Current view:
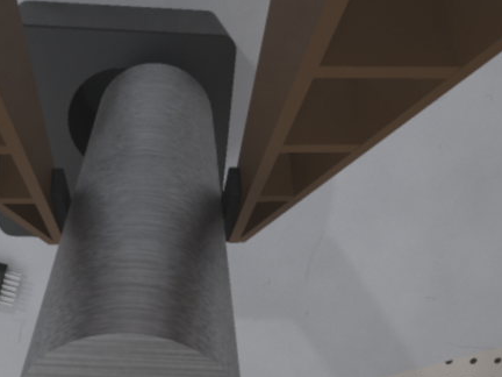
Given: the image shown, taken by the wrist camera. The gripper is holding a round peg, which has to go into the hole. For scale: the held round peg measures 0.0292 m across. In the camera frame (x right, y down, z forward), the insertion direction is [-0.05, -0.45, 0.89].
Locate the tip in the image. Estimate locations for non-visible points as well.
[155, 119]
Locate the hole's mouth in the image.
[122, 122]
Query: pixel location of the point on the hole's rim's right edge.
[176, 124]
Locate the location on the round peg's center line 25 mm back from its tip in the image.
[151, 162]
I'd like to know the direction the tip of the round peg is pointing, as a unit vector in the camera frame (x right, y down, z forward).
[0.00, -0.54, 0.84]
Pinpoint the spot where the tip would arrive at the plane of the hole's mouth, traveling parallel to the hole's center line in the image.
[154, 105]
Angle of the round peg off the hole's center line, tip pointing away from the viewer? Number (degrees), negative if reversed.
-6
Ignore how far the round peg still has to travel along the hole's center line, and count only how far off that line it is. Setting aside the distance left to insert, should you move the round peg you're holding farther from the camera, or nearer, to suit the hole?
Farther
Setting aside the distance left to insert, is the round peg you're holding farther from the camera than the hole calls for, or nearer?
Nearer
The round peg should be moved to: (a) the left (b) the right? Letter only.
a
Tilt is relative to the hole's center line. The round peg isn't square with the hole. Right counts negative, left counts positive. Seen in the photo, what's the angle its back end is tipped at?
3°
